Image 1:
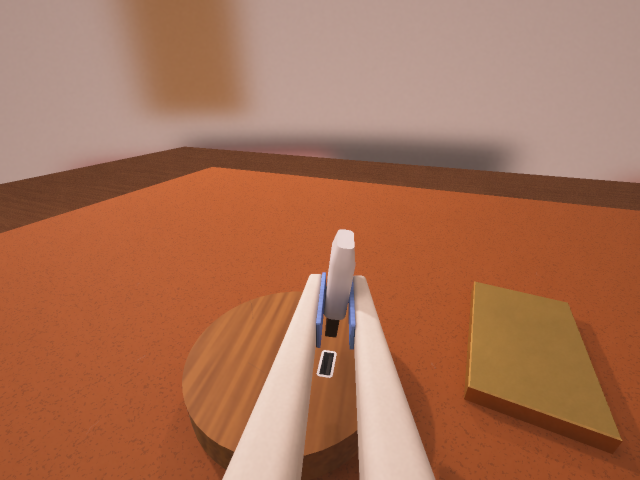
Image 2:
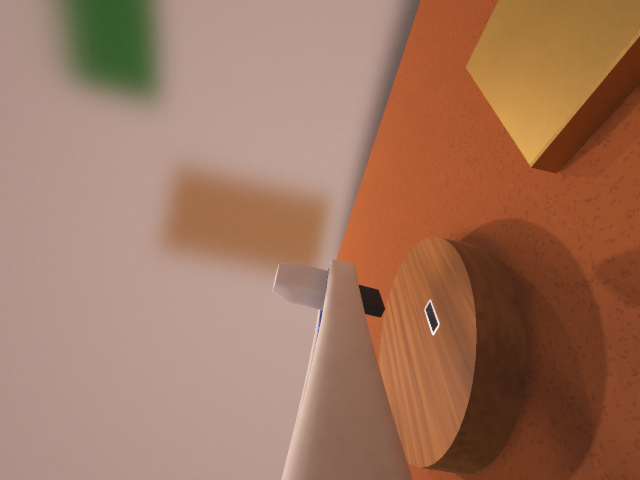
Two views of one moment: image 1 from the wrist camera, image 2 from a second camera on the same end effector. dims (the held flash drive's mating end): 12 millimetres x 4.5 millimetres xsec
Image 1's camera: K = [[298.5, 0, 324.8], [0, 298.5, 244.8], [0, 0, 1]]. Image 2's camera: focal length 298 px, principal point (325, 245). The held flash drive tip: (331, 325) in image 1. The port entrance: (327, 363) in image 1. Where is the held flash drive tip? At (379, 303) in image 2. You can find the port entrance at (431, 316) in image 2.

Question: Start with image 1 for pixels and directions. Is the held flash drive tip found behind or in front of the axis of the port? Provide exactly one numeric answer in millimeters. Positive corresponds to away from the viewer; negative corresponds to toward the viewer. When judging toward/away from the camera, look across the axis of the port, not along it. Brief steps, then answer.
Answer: Image 1: tip at (331, 325), port at (327, 363)
Image 2: tip at (379, 303), port at (431, 316)
Let g be the gap along the axis, d the offset away from image 1's camera, and s the offset to the right in image 1
s ≈ 1.5 mm
In image 1 it looks 14.0 mm out along the axis: 0.66 g + 0.75 d - 0.01 s = 14.0
In image 2 it looks 18.9 mm out along the axis: 0.9 g + 0.36 d - 0.24 s = 18.9
Solving: g = 21.5 mm, d = -0.2 mm
Answer: -0.2

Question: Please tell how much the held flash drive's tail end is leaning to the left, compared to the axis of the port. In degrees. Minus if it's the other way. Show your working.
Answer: Tip at (331, 325)
30 mm back along its center line: (341, 264)
If it were straight, that would be at (332, 261)
The difference has a component of 8.8 px to the right
At about 2.84 px/mm, that's 8.8 / 2.84 = 3.1 mm
Its tail end leans asin(3.1 / 30) = 6° that way, so its tip points to the left
Answer: -6

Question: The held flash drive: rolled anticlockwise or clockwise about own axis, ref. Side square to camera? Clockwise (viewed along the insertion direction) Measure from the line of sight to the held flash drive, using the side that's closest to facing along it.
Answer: anticlockwise

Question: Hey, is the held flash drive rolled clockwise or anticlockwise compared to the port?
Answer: anticlockwise

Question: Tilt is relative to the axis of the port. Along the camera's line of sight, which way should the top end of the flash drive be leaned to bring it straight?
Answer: Away from the camera

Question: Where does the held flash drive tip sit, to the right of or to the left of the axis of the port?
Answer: right
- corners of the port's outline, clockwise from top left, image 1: (324, 351), (334, 353), (330, 375), (318, 374)
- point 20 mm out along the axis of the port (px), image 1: (327, 328)
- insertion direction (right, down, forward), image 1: [-0.01, 0.89, 0.46]
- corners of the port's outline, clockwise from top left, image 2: (430, 301), (438, 324), (433, 332), (425, 309)
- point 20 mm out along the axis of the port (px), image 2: (382, 307)
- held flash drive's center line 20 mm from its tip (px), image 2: (330, 290)
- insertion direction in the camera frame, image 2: [0.98, 0.20, 0.07]
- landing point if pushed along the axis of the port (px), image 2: (433, 313)
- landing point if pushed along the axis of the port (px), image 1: (330, 363)
